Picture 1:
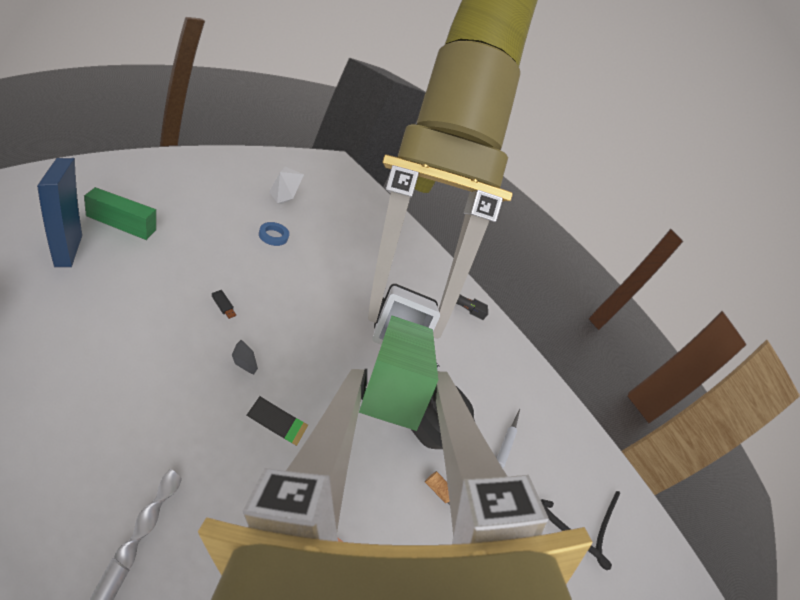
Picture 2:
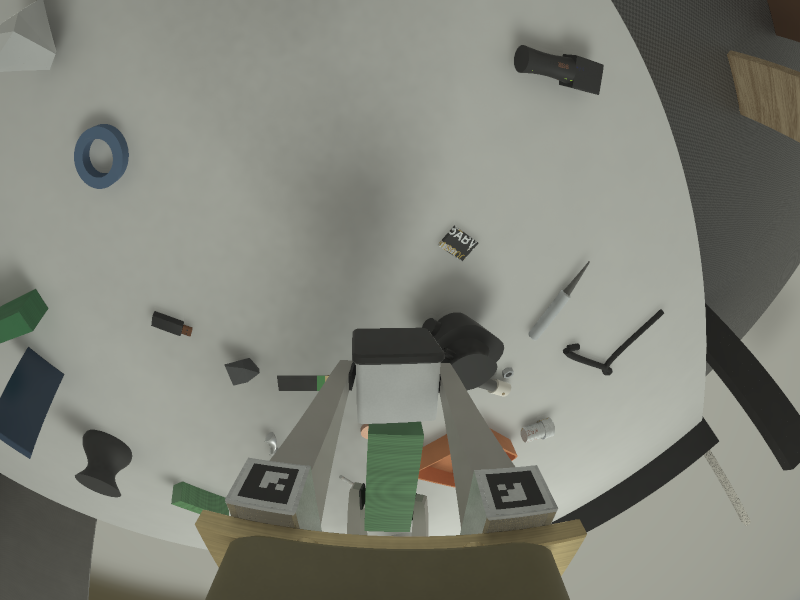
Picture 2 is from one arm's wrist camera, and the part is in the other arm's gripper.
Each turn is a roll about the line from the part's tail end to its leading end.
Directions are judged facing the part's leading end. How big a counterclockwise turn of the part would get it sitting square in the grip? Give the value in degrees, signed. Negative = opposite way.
-17
